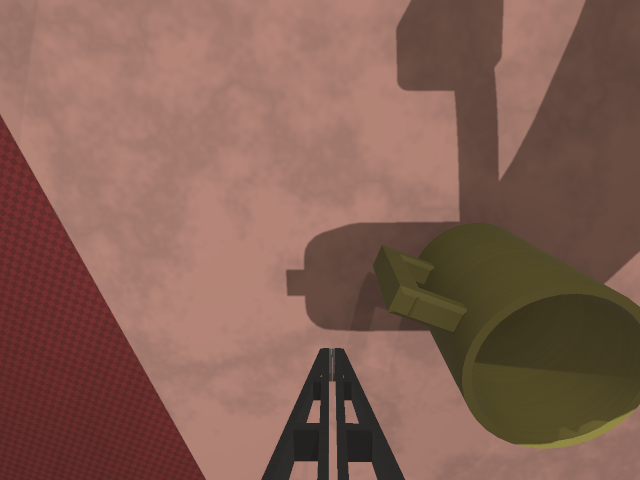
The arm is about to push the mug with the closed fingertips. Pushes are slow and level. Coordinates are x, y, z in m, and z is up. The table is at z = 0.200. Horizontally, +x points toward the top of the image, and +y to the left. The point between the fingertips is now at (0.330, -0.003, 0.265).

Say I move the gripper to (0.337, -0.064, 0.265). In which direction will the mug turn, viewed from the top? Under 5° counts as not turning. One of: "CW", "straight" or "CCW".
straight

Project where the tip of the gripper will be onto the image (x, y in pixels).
(477, 339)
